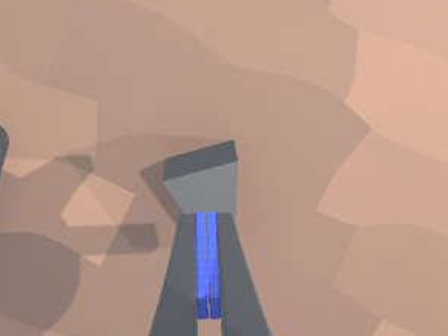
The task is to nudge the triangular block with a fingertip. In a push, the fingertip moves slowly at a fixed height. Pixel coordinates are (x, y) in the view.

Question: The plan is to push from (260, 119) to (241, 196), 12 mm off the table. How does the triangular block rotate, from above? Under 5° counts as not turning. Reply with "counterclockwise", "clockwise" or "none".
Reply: none
